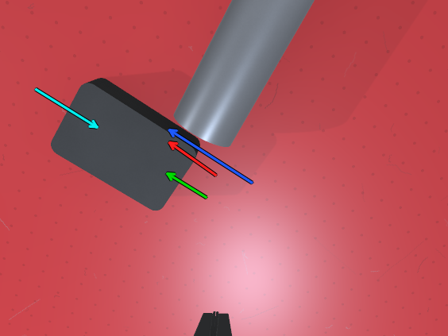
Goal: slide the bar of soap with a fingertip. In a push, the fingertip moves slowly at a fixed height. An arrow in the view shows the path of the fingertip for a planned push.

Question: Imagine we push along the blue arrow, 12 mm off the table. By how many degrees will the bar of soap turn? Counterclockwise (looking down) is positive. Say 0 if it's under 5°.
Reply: 18
